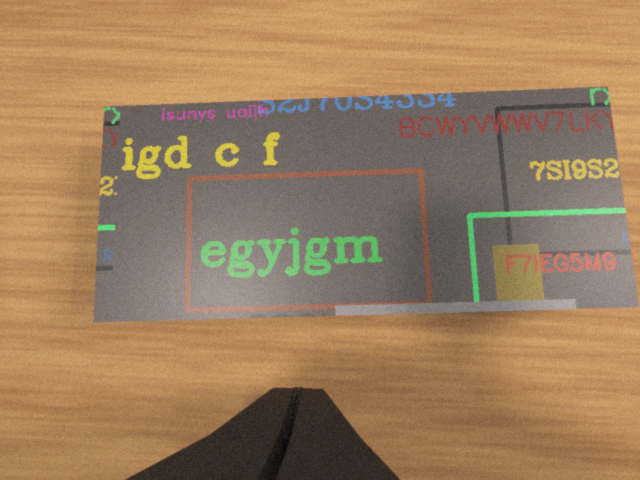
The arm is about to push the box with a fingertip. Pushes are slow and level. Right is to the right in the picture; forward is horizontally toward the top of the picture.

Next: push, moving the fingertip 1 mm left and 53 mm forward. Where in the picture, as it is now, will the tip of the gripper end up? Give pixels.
(297, 243)

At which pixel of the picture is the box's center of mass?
(354, 210)

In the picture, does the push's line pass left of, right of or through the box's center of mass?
Left of it

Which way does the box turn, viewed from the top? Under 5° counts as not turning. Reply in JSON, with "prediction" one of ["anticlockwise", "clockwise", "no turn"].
{"prediction": "clockwise"}
